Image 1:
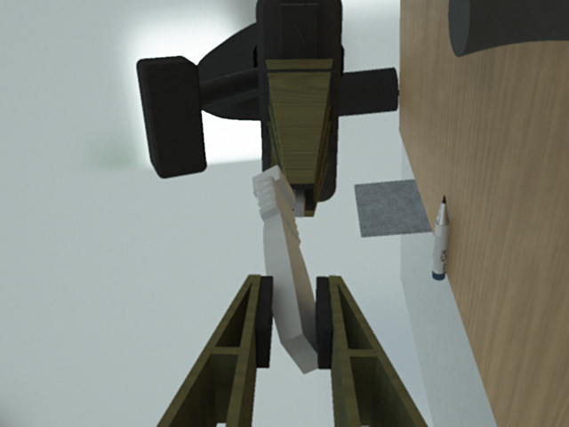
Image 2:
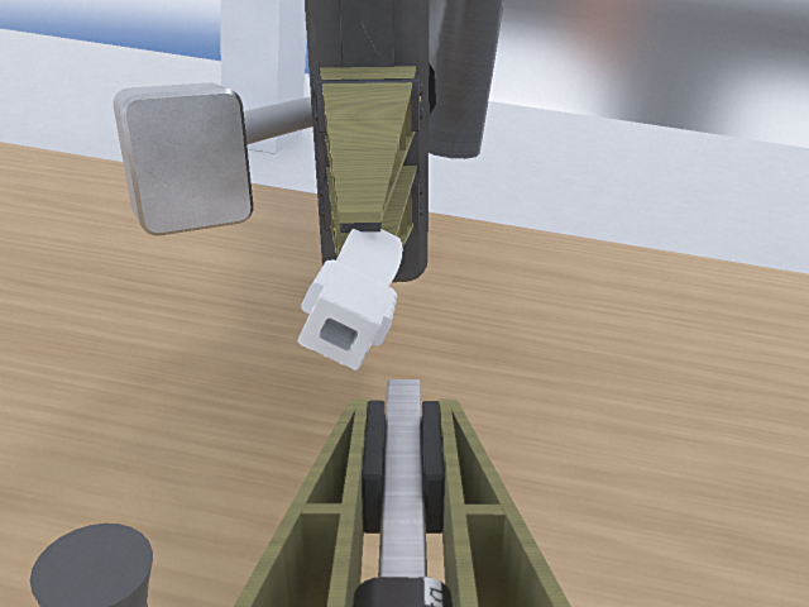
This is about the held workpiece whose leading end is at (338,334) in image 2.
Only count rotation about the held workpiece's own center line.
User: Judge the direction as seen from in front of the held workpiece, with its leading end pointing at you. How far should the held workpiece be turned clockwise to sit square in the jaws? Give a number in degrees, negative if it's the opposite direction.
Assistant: -27

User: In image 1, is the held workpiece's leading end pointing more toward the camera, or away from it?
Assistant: away

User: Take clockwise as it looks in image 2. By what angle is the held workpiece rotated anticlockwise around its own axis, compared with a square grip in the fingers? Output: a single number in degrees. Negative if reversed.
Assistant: -27

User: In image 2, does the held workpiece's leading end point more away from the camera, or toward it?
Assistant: toward
